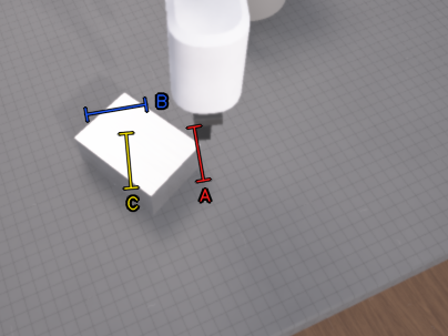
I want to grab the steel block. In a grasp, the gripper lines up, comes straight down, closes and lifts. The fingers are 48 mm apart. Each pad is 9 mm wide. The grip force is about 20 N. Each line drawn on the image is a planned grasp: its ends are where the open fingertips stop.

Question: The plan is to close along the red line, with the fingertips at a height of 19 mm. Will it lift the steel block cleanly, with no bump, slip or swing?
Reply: No.
